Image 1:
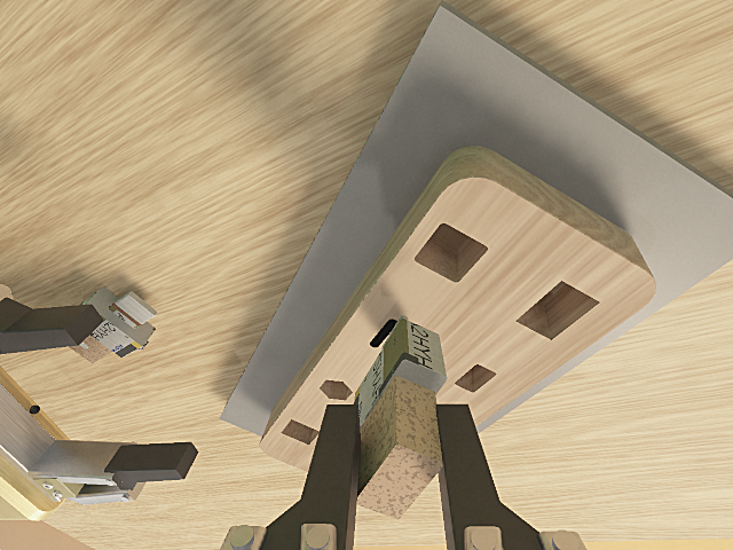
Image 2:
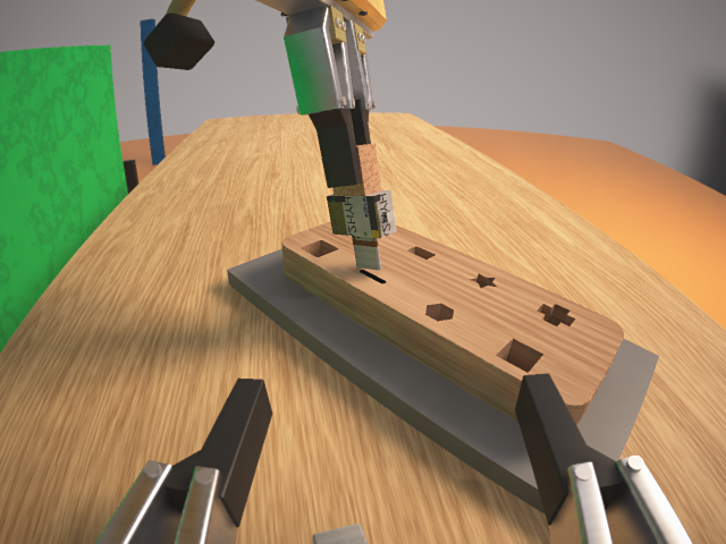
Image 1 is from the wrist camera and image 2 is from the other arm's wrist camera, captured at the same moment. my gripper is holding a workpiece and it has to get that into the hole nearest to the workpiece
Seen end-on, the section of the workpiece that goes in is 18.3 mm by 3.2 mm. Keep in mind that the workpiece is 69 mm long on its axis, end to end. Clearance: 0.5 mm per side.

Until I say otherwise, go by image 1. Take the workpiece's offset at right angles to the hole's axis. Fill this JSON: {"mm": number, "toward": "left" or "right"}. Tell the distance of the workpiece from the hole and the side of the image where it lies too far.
{"mm": 4, "toward": "right"}

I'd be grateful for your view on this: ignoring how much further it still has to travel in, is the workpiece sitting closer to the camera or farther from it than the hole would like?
closer

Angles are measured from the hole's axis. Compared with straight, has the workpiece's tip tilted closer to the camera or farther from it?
Farther from the camera.

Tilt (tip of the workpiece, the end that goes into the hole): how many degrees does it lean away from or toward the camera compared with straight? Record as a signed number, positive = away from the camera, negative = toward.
14°

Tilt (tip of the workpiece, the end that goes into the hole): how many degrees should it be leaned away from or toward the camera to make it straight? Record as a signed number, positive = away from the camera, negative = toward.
-14°

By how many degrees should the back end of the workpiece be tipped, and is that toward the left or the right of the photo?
5°, toward the left.

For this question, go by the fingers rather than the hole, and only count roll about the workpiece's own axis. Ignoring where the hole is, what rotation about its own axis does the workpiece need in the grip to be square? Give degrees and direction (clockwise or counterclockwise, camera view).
29° counterclockwise

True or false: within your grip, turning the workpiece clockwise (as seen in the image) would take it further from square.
True
